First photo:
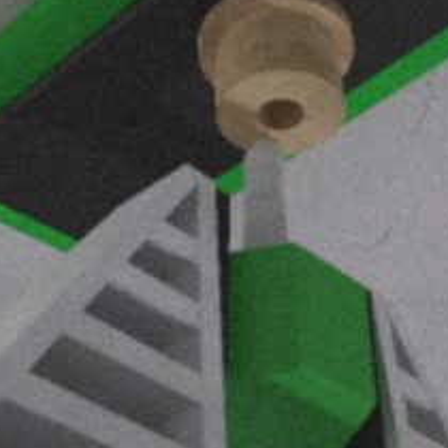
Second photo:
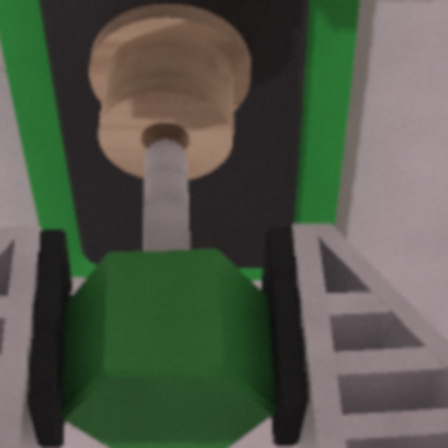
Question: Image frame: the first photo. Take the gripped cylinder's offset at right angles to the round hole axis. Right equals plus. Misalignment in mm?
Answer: -2 mm
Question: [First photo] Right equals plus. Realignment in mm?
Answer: 2 mm
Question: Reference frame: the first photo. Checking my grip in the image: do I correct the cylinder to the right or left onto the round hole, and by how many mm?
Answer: Right, 2 mm
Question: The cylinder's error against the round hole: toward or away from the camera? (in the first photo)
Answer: Away
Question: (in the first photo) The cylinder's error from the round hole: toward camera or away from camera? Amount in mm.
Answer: Away from camera, 2 mm.
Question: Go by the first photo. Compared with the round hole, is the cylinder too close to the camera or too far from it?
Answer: Too far
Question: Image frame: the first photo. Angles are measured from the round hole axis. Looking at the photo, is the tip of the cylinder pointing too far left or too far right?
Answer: It's pointing too far right.
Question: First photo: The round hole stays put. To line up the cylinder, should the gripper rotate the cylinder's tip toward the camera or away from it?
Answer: Rotate the tip 2.7° toward the camera.
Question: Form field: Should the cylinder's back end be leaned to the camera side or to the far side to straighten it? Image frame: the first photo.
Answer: The back end should be leaned 2.7° to the far side.
